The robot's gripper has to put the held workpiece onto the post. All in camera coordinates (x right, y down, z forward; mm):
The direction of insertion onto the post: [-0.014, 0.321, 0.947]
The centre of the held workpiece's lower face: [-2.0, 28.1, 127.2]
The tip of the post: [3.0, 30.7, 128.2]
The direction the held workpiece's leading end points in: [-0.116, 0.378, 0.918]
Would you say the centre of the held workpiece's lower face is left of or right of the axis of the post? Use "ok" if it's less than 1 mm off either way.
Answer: left
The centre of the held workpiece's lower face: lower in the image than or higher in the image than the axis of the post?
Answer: higher
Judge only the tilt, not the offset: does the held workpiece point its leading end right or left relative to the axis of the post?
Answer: left
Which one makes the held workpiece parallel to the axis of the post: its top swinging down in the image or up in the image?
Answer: down
